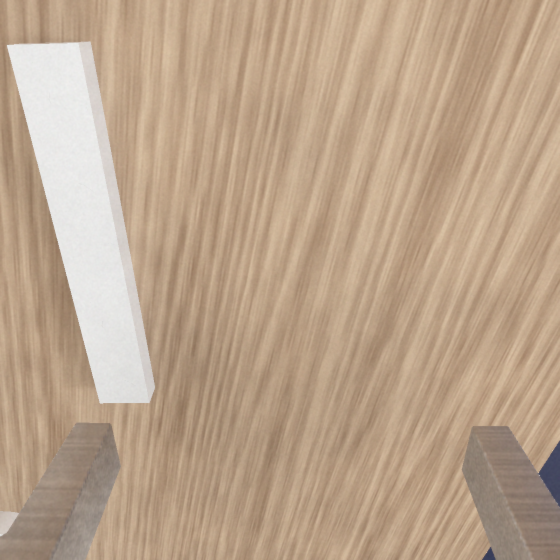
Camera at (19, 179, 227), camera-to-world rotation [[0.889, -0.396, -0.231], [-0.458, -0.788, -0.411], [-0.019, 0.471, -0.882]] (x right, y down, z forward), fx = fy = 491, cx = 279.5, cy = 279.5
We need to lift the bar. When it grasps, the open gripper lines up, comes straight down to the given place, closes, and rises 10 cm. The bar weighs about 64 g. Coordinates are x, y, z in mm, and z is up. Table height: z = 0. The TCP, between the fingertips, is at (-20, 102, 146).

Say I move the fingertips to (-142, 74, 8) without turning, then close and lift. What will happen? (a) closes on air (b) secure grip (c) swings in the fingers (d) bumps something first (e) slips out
b
